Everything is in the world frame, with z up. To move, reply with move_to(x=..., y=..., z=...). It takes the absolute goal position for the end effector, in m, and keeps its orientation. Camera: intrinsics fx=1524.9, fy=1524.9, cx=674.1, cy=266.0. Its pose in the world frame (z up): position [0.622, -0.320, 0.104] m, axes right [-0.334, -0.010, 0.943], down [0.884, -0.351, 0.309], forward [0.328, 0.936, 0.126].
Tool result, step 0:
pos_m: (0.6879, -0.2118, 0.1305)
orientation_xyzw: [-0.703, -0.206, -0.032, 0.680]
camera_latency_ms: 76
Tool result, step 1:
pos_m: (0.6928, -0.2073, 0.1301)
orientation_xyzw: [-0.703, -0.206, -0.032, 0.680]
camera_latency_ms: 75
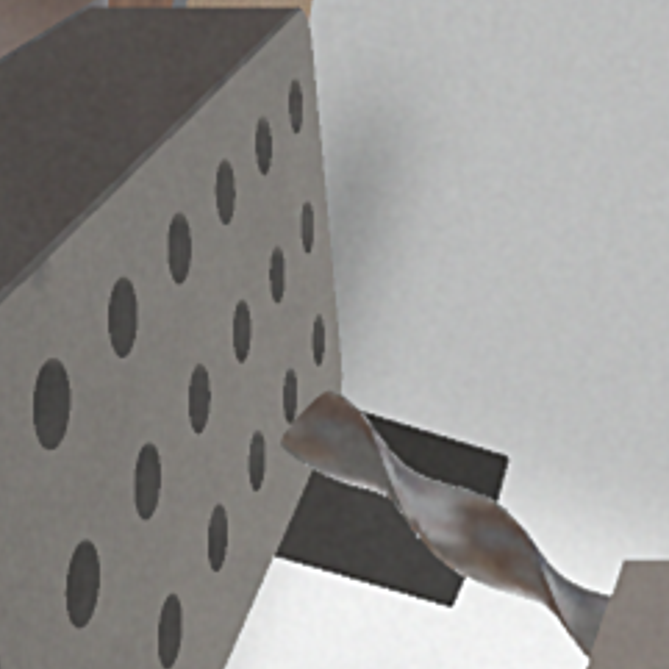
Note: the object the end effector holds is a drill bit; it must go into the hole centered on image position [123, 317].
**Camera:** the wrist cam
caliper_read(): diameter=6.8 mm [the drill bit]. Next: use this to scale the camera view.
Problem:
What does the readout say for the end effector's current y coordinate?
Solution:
-0.2073 m
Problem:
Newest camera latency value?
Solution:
75 ms
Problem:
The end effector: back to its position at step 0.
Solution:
move_to(x=0.6879, y=-0.2118, z=0.1305)
